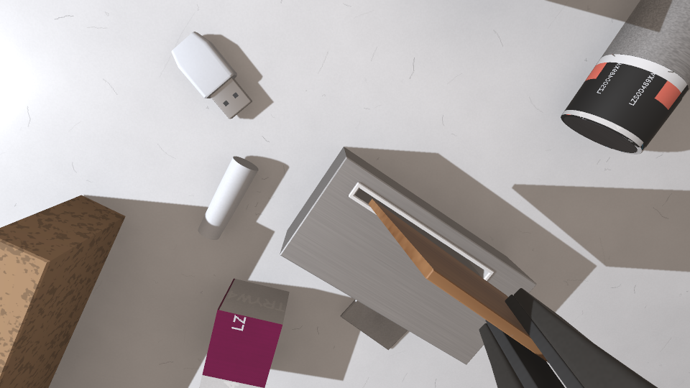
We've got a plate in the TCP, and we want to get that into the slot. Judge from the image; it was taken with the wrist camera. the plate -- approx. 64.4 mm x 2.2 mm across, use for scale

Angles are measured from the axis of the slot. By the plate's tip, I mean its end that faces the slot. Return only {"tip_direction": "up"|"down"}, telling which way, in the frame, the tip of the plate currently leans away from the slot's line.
{"tip_direction": "down"}
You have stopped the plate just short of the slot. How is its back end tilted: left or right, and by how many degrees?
Right, 4°
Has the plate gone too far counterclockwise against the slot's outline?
No
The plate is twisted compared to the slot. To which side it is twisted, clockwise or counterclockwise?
Clockwise
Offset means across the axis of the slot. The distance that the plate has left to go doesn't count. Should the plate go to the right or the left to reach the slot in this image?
The left
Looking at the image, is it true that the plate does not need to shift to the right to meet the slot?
Yes
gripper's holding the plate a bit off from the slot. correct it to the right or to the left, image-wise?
to the left
